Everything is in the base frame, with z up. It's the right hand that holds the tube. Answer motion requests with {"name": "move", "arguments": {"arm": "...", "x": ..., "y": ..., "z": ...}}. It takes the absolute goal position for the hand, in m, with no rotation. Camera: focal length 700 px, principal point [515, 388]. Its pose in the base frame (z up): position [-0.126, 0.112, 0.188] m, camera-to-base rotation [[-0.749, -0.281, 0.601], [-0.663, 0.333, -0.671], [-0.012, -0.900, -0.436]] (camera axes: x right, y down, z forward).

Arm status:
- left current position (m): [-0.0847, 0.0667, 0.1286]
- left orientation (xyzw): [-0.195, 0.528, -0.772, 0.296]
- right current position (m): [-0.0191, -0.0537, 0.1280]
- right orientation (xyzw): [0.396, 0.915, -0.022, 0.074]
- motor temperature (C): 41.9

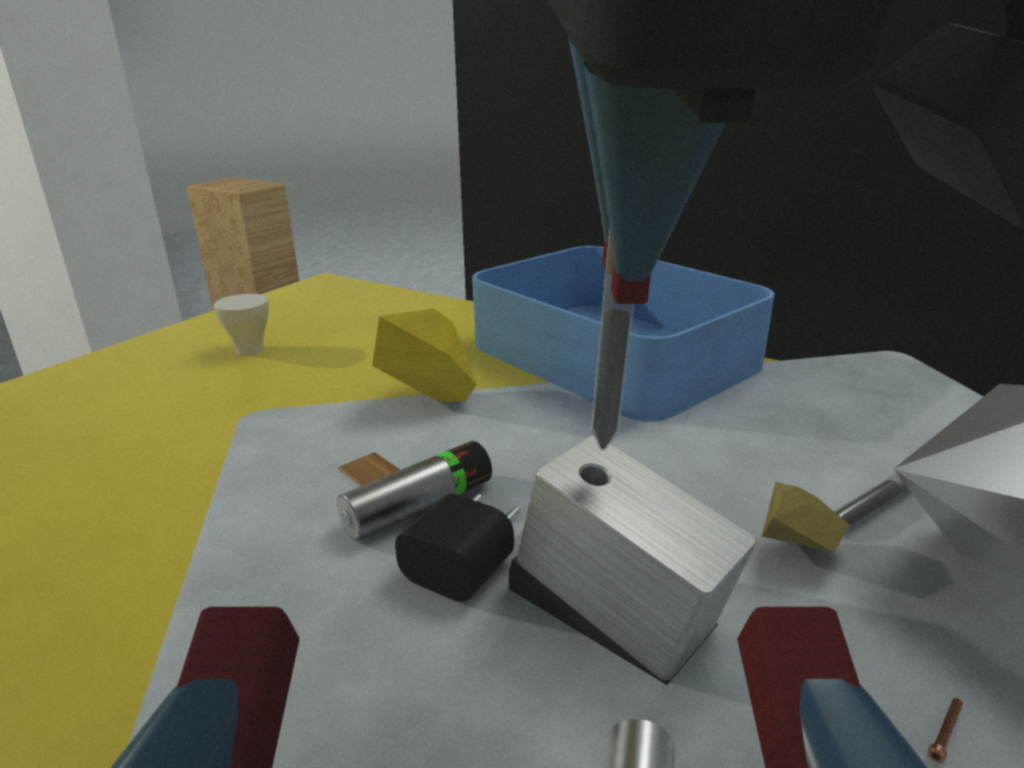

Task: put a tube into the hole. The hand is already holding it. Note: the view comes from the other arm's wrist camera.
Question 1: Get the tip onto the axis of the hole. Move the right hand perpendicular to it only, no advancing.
{"name": "move", "arguments": {"arm": "right", "x": -0.0190, "y": -0.0536, "z": 0.1280}}
